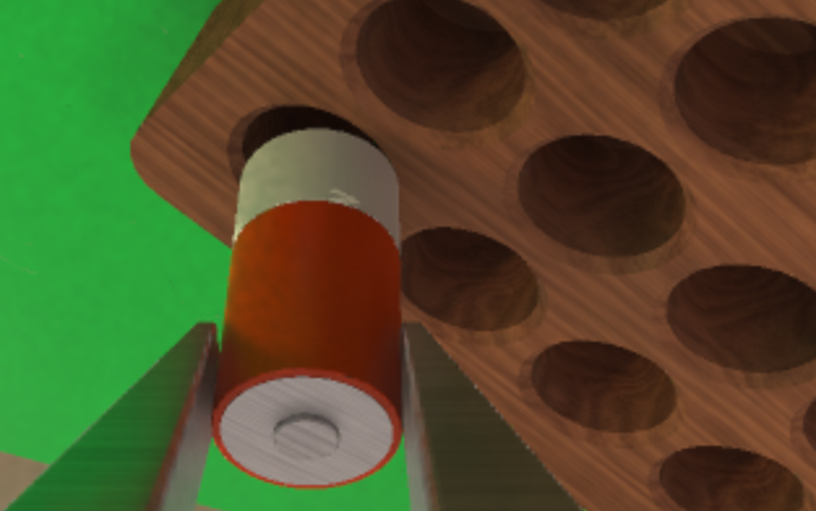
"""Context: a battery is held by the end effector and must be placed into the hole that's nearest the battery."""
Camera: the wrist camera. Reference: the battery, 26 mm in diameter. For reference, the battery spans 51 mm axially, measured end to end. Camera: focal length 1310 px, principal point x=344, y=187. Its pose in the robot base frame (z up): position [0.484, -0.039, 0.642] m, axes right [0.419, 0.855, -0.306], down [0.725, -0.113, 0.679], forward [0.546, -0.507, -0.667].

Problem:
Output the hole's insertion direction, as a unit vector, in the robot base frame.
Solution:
[0.00, 0.00, -1.00]
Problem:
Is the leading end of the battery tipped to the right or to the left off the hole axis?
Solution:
Left
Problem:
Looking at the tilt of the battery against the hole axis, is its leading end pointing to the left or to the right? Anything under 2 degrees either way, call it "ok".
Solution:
Left
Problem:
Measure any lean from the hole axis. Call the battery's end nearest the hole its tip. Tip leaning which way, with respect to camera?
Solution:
Away from the camera.
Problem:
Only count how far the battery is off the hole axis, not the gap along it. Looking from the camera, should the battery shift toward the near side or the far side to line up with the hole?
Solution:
Far side
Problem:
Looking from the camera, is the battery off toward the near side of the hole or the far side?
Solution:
Near side
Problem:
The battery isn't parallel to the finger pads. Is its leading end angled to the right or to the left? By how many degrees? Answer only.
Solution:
1 degree right
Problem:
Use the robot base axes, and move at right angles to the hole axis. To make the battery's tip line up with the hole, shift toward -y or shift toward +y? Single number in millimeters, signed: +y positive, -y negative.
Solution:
-3.7
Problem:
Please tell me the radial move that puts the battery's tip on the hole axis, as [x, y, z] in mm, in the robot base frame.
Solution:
[0.5, -3.7, 0.0]
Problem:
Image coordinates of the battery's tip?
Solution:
x=319, y=189
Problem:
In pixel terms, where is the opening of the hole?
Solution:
x=311, y=173
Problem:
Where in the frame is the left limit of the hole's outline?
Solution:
x=240, y=139
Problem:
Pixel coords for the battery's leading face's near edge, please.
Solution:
x=343, y=131
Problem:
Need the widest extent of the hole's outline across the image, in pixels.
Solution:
157
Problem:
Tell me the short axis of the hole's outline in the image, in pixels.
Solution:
104
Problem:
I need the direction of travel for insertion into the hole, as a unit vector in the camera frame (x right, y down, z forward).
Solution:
[0.31, -0.68, 0.67]
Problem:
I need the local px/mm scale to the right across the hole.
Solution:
5.9
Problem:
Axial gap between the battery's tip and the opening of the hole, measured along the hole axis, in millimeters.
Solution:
5.0 mm
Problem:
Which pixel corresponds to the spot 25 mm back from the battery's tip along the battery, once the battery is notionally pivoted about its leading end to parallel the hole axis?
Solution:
x=266, y=301
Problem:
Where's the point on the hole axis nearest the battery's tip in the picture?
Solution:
x=302, y=194
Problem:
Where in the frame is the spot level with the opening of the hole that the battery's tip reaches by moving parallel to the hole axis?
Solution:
x=329, y=168
